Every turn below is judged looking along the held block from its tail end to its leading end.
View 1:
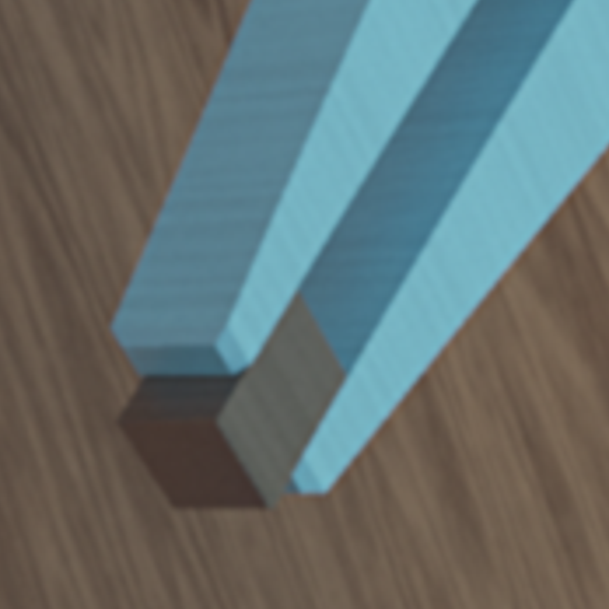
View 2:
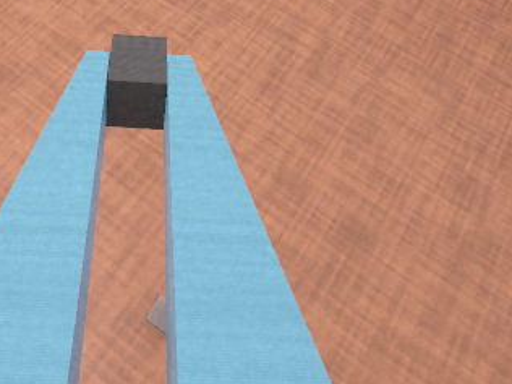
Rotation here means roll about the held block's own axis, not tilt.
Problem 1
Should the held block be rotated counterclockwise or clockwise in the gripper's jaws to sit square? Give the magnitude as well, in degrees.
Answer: Counterclockwise, 1°
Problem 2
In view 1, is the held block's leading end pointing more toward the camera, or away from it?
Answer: Toward
